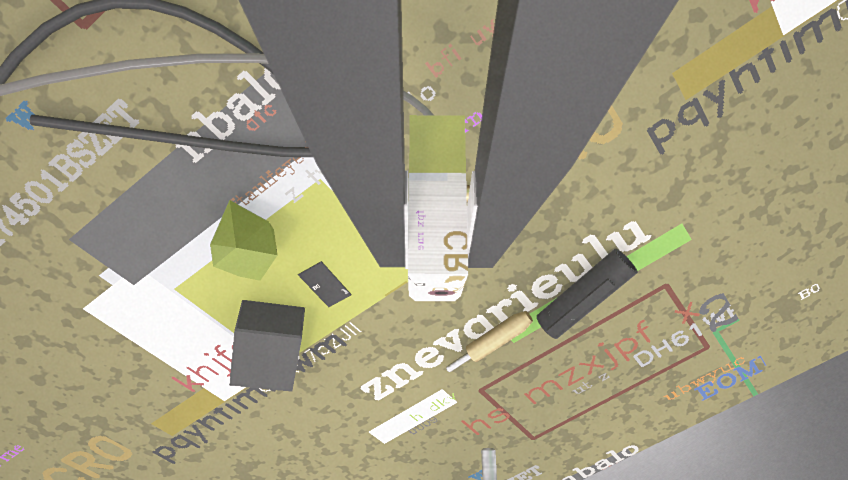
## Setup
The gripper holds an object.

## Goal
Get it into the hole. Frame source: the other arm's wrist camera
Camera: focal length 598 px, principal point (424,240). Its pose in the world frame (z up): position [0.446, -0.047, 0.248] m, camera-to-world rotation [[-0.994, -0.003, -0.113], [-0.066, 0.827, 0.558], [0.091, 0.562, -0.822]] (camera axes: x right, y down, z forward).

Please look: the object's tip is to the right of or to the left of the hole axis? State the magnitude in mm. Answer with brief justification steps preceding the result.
Tip at (488,448), hole at (441,292)
Gap along the axis ≈ 44.2 mm
Pushed straight in, it lands at (483,293)
Its miss has a component of 42.2 px right
Scale that way ≈ 3.32 px/mm
Offset = 42.2 / 3.32 = 12.7 mm
Final answer: 12.7 mm right

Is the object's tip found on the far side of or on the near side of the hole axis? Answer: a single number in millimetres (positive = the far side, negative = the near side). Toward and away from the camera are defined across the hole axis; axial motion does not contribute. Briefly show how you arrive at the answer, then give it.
Tip at (488,448), hole at (441,292)
Gap along the axis ≈ 44.2 mm
Pushed straight in, it lands at (483,293)
Its miss has a component of 0.7 px to the far side
Scale that way ≈ 0.71 px/mm
Offset = 0.7 / 0.71 = 1.0 mm
Final answer: 1.0

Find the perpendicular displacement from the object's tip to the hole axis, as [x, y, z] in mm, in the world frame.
[12.7, 0.7, -1.1]

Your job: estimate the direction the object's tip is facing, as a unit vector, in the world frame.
[-0.02, -0.59, -0.80]

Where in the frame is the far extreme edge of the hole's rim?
(441,294)

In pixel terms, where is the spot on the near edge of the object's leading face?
(488,448)

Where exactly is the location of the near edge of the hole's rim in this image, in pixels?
(441,291)

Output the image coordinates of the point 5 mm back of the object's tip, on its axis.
(489,467)

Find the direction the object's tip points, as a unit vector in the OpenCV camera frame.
[-0.02, -0.94, 0.33]

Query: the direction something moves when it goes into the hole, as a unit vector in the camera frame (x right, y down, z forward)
[0.00, -0.95, 0.30]

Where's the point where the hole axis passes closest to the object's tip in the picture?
(442,447)
